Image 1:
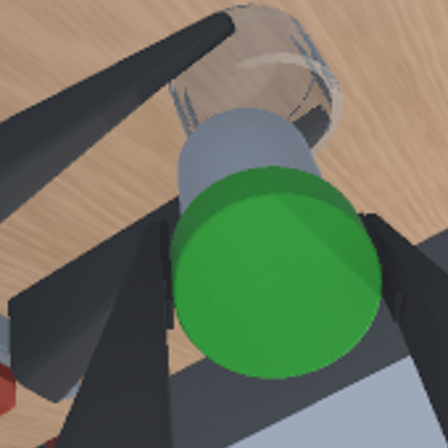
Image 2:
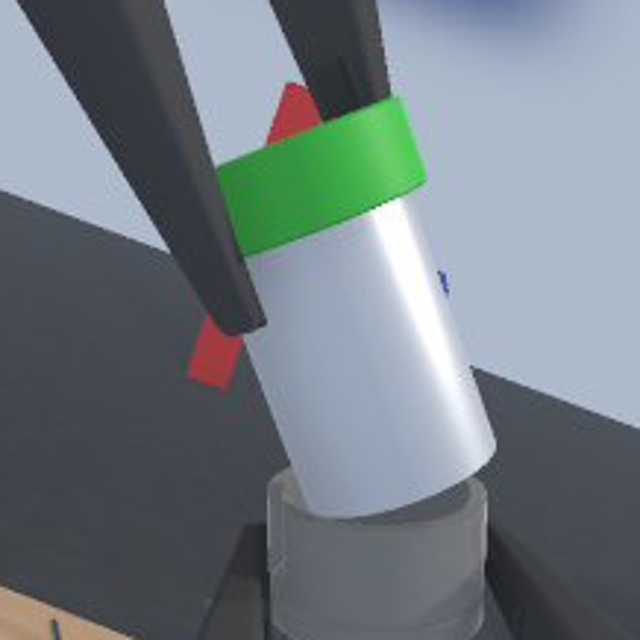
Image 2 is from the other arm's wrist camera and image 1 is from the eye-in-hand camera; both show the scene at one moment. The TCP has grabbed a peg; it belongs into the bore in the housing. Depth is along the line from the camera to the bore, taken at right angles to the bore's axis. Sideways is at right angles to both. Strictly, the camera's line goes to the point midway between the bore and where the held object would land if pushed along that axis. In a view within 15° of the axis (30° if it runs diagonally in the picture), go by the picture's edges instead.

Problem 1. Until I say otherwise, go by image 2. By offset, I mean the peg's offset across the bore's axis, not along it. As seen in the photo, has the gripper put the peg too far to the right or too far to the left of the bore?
It has put it too far to the right.

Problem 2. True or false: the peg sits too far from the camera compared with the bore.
False

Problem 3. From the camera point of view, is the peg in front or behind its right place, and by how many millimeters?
In front, 10.4 mm

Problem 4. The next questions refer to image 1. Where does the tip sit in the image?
(244, 170)

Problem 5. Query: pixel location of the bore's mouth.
(265, 120)

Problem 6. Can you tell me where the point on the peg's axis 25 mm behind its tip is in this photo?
(257, 217)

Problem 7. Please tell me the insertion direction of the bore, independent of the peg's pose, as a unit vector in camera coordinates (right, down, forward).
[-0.16, -0.58, 0.80]

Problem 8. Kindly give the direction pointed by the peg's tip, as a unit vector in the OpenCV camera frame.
[0.03, -0.33, 0.94]

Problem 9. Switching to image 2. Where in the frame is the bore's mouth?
(375, 489)

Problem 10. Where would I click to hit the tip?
(399, 472)

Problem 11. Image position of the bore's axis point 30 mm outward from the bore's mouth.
(377, 318)

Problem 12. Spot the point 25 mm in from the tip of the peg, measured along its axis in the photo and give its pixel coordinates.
(347, 329)

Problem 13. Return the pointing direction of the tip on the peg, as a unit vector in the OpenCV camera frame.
[0.36, 0.92, 0.18]

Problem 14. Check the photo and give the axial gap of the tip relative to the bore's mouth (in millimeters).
6.8

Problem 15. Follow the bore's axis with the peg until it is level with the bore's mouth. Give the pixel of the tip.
(399, 512)

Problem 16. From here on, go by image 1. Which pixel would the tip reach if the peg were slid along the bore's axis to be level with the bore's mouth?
(236, 153)

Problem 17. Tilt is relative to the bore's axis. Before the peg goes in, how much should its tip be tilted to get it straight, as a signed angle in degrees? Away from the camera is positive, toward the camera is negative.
-19.8°

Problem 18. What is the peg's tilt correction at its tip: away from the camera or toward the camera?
The tip needs 19.8° toward the camera.
